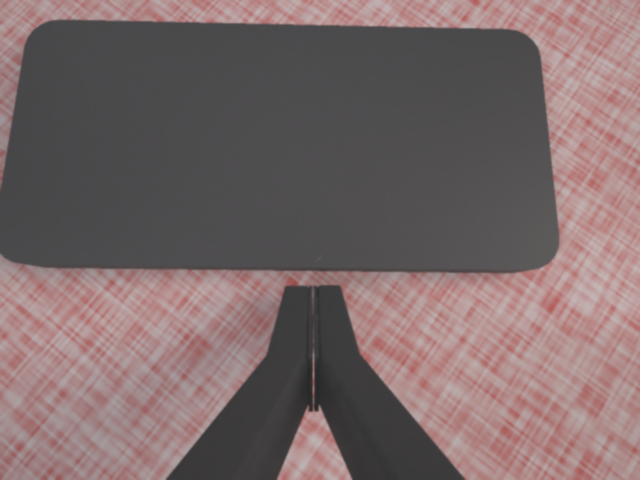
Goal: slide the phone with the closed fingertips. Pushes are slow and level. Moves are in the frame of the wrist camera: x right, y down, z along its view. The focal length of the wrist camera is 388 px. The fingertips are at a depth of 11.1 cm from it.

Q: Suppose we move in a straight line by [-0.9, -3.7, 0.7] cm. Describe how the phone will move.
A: It slides along with almost no turn.

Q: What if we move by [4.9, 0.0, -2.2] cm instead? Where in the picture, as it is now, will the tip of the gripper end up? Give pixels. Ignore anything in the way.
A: [520, 325]
